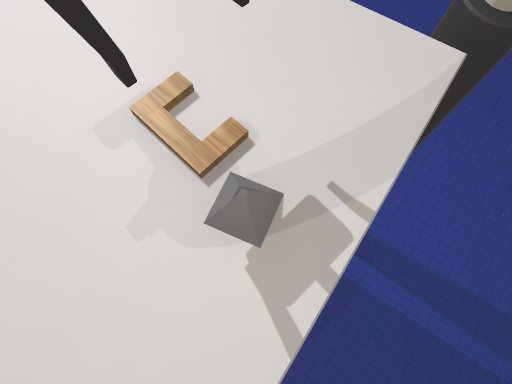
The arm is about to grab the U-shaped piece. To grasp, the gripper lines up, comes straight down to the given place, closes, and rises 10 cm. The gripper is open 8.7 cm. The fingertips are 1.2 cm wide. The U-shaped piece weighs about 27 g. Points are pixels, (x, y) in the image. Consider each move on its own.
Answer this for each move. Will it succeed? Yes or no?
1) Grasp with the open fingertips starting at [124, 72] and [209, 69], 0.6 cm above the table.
No
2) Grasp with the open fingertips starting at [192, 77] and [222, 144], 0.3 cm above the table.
No
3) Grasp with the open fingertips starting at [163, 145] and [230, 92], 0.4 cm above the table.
Yes
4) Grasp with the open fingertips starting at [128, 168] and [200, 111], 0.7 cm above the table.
Yes
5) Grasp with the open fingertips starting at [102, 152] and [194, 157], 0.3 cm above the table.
No
